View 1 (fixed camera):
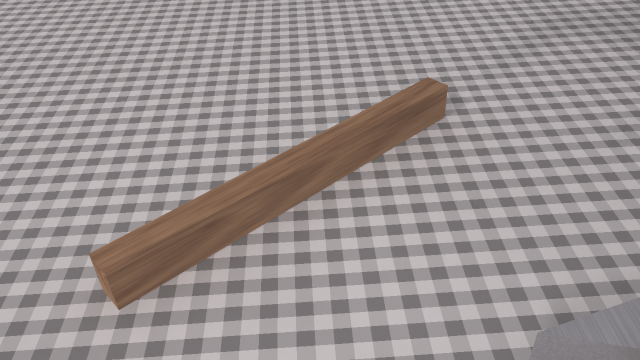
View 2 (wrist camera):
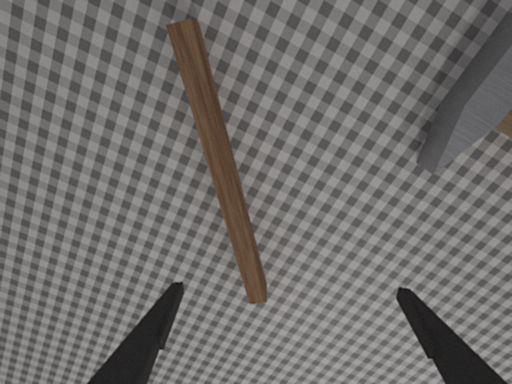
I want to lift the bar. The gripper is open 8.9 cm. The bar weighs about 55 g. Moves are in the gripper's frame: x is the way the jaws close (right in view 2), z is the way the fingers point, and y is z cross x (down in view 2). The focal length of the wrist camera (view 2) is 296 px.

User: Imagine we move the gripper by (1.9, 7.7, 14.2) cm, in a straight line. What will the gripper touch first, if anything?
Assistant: The bar
